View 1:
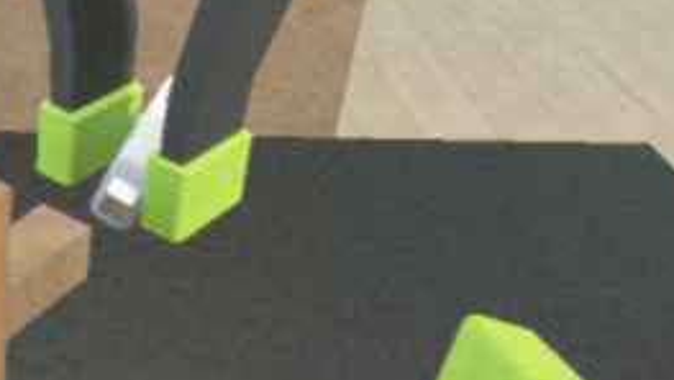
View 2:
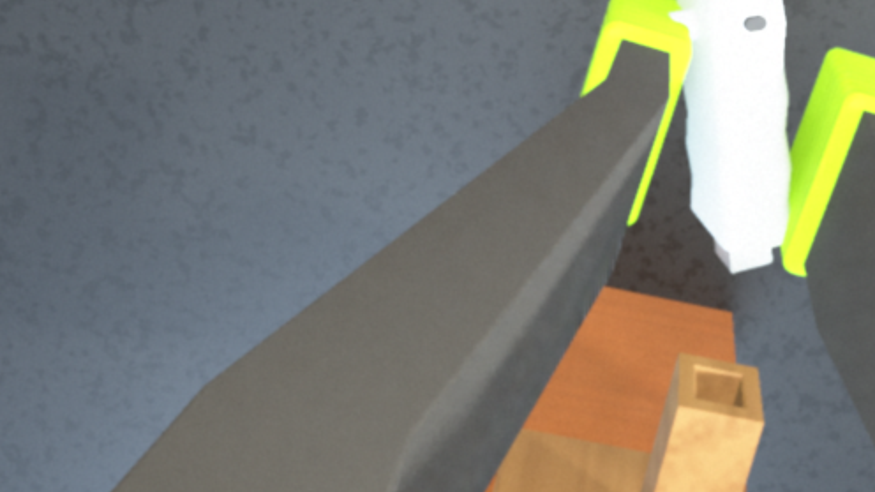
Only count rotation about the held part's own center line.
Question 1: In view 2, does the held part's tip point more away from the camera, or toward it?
Away
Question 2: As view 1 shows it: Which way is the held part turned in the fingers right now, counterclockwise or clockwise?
Clockwise
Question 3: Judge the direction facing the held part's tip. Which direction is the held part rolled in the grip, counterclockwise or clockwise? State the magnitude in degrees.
Clockwise, 20 degrees
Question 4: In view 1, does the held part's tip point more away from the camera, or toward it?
Toward
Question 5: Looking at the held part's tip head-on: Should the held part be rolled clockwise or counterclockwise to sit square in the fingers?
Counterclockwise
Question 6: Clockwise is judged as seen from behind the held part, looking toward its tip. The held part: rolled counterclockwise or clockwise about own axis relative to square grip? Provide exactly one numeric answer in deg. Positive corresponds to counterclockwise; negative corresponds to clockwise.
20
